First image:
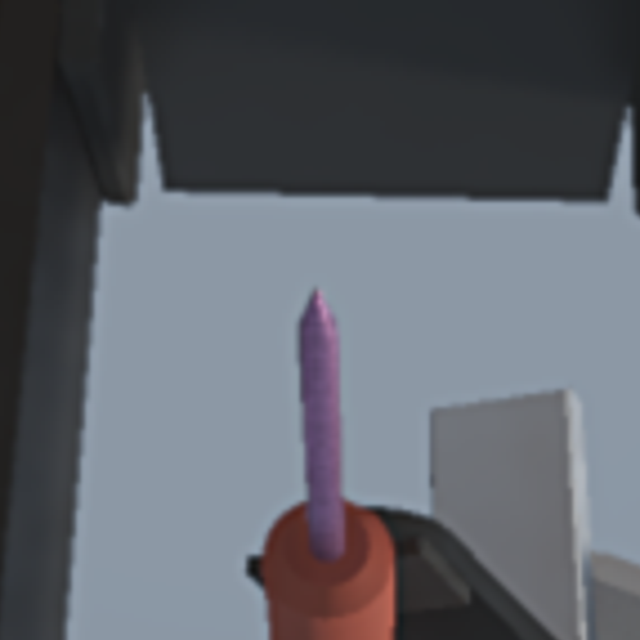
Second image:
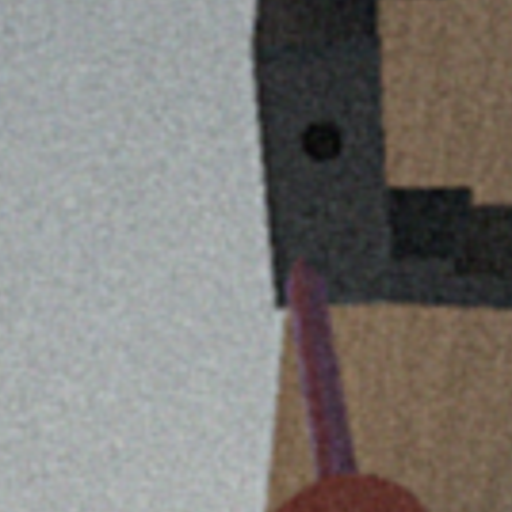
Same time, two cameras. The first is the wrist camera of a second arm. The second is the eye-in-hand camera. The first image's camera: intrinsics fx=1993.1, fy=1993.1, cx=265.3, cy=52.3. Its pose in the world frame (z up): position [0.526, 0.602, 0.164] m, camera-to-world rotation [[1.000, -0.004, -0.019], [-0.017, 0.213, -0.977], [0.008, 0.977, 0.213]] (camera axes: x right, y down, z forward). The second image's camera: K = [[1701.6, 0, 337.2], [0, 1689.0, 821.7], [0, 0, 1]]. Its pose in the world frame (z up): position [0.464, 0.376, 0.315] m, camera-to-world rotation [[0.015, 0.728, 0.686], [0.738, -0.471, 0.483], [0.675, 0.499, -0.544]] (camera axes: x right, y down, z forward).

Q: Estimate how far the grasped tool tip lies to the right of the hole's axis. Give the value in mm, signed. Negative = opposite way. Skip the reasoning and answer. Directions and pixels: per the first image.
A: -0.1
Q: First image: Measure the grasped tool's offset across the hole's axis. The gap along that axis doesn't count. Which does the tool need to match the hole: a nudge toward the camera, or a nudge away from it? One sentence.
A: It needs a nudge toward the camera.
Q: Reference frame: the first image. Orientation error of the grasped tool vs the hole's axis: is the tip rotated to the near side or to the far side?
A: far side
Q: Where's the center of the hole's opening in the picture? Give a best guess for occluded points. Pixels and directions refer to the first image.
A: x=311, y=121
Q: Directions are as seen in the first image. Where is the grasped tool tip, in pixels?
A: x=316, y=291
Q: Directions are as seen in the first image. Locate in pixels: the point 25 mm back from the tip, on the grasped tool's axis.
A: x=323, y=463
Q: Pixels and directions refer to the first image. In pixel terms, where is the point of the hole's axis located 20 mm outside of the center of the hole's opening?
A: x=317, y=279
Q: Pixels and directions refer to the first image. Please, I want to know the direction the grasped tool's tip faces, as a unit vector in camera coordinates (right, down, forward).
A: [-0.04, -0.65, -0.76]
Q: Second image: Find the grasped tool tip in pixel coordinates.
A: x=300, y=260
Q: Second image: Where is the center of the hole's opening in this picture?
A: x=322, y=141
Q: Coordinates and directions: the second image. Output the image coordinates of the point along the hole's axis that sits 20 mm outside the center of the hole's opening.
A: x=319, y=236
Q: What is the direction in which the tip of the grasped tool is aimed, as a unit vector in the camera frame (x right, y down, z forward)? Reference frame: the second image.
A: [-0.09, -0.70, 0.71]
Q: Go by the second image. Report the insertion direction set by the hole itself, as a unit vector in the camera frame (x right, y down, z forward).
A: [0.00, -0.70, 0.71]
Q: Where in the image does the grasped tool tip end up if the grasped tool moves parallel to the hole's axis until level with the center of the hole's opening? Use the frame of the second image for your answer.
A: x=305, y=139
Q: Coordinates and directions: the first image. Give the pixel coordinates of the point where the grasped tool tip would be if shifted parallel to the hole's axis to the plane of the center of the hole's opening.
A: x=309, y=100
